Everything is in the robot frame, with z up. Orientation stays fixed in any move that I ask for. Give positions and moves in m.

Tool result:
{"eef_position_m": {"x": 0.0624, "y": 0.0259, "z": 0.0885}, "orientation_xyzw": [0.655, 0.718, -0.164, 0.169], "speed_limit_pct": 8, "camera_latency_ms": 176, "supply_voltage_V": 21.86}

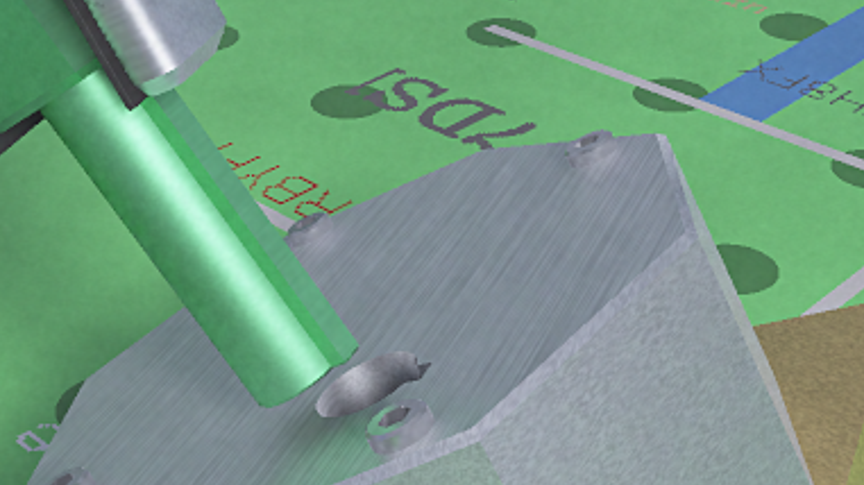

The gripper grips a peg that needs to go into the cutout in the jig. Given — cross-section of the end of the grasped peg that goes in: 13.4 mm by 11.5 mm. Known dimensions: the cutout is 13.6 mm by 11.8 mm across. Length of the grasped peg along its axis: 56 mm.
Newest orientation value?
[0.655, 0.718, -0.164, 0.169]
